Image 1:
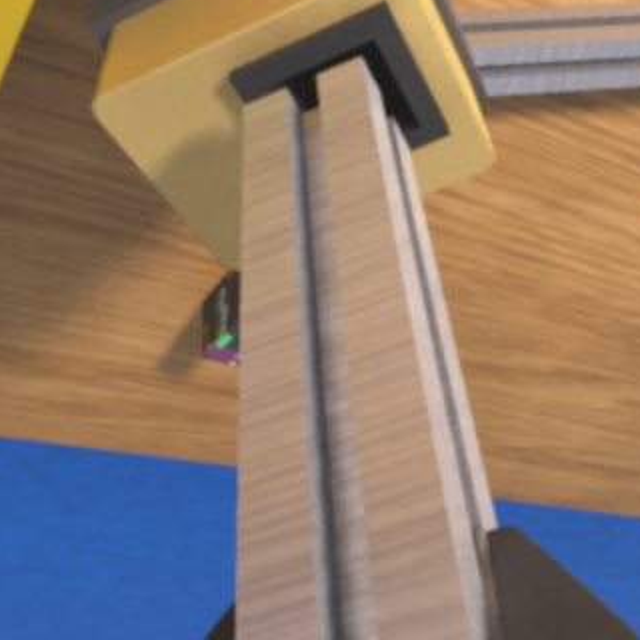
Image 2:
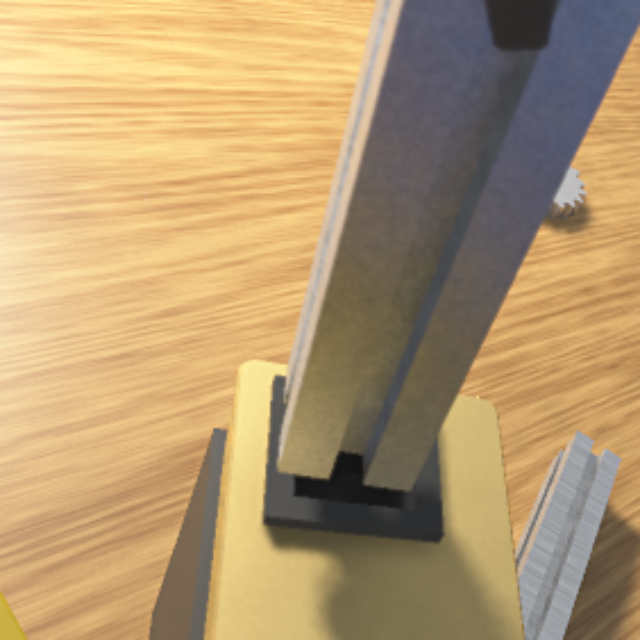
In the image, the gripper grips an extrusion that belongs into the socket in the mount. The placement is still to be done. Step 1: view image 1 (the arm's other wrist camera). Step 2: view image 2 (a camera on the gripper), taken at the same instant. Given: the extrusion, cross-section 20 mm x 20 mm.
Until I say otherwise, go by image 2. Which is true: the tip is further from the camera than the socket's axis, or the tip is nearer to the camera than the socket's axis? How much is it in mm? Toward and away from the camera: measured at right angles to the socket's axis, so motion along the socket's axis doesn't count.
2.8 mm nearer
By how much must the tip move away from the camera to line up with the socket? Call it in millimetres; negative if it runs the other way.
2.8
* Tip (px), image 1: (328, 128)
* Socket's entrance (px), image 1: (344, 108)
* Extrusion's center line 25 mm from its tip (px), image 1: (341, 236)
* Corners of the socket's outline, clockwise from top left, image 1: (263, 88), (374, 38), (421, 127), (318, 171)
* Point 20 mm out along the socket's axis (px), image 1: (355, 184)
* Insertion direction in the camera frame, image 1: [-0.12, -0.62, 0.77]
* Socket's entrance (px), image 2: (357, 453)
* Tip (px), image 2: (347, 429)
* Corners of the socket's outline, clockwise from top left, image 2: (298, 396), (414, 415), (419, 511), (293, 496)
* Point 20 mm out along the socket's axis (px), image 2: (387, 374)
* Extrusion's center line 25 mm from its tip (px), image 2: (387, 317)
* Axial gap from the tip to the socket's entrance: 8.3 mm
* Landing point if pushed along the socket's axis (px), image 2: (337, 459)
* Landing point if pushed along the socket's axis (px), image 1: (325, 98)
